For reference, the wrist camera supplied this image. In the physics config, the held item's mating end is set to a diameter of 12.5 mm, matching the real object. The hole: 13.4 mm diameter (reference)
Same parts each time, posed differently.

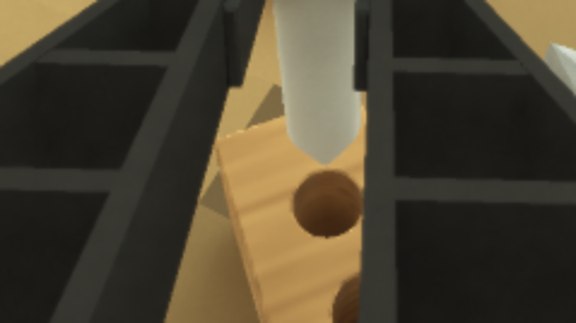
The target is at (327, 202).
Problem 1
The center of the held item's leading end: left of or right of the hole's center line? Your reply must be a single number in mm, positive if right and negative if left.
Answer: 0.0
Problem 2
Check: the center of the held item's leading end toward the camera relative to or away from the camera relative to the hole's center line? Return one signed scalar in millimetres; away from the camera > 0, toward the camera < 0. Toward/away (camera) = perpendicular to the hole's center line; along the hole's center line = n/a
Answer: 0.0
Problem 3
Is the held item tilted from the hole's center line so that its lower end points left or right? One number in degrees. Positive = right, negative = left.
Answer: 0.0
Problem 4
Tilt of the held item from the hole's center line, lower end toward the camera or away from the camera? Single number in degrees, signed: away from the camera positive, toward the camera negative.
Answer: 0.0
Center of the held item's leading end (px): (325, 157)
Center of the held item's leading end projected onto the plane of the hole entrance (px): (327, 202)
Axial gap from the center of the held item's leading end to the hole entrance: 16.6 mm

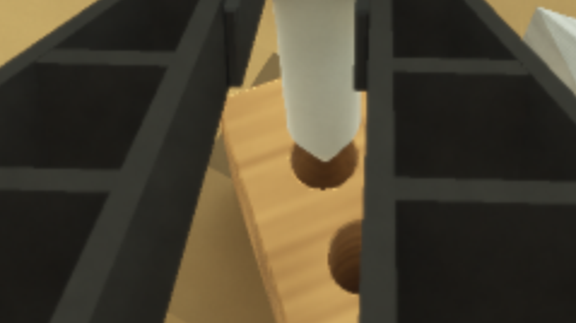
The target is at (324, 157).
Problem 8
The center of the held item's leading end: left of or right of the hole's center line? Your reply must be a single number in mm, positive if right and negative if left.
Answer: 0.3
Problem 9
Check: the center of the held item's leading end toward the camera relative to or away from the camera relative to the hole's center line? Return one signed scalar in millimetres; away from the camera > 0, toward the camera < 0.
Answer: -9.2
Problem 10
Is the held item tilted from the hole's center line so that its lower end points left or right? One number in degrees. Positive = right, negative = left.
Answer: 0.0
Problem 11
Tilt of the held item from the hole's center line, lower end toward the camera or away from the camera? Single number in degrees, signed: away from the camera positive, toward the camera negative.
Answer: 0.0
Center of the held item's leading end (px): (325, 153)
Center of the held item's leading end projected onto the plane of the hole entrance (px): (328, 200)
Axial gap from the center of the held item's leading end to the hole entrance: 18.0 mm

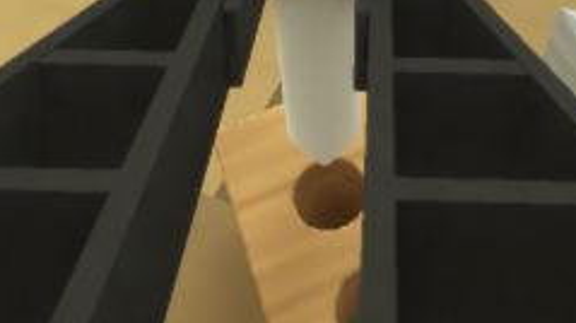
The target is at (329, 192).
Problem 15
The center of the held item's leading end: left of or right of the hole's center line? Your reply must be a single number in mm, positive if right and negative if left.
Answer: 0.9
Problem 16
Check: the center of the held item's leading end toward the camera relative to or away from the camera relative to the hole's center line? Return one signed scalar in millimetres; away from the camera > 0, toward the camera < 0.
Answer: 3.5
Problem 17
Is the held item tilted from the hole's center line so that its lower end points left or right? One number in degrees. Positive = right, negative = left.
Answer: -6.5
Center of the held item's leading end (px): (325, 157)
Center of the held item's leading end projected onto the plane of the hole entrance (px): (329, 173)
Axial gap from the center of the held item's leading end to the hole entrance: 6.1 mm
